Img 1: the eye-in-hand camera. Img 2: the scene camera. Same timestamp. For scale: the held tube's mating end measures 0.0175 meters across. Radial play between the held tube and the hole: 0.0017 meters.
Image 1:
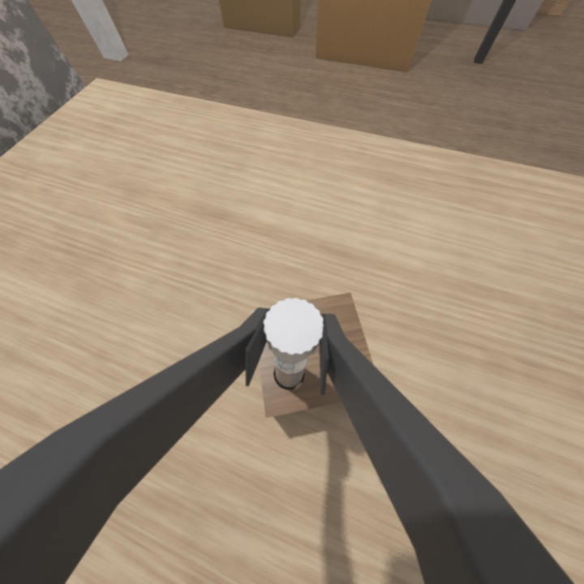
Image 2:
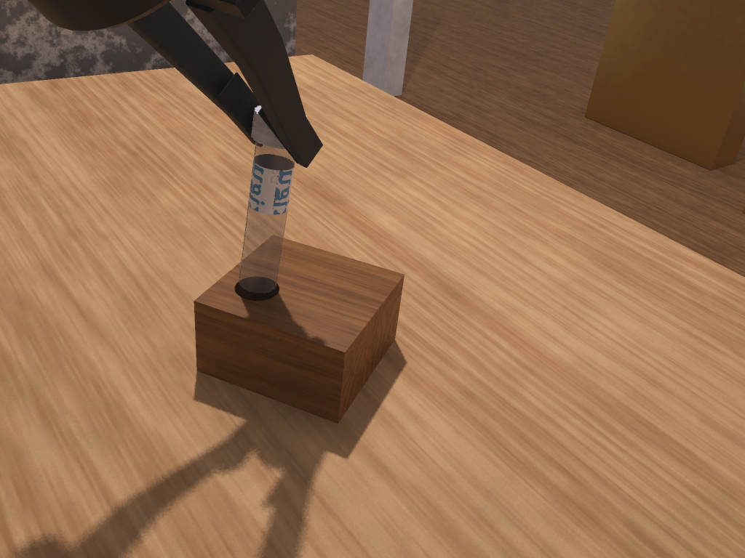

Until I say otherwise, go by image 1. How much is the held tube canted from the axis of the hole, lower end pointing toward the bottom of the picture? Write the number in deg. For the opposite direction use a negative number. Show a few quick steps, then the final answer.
Lower end at (289, 373)
50 mm back along its center line: (291, 350)
If it were straight, that would be at (285, 360)
The difference has a component of 9.6 px toward the top of the picture
At about 2.14 px/mm, that's 9.6 / 2.14 = 4.5 mm
Its top leans asin(4.5 / 50) = 5° that way, so its lower end points toward the bottom of the picture
So: 5

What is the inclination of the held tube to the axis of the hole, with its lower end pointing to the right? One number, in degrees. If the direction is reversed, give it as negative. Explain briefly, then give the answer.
Lower end at (289, 373)
50 mm back along its center line: (291, 350)
If it were straight, that would be at (285, 360)
The difference has a component of 6.0 px to the right
At about 2.11 px/mm, that's 6.0 / 2.11 = 2.8 mm
Its top leans asin(2.8 / 50) = 3° that way, so its lower end points to the left
So: -3

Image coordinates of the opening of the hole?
(289, 373)

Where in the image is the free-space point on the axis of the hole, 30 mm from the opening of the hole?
(287, 366)

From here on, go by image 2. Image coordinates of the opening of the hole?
(257, 288)

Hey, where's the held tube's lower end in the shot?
(257, 284)

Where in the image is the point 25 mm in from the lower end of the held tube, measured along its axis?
(263, 237)

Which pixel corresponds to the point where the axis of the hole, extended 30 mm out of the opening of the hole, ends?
(258, 232)

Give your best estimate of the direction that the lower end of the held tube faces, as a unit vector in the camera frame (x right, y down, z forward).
[-0.19, 0.85, 0.49]

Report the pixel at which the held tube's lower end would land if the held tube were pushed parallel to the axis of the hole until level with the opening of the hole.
(257, 288)

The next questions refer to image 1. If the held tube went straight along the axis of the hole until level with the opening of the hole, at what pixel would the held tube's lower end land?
(289, 373)
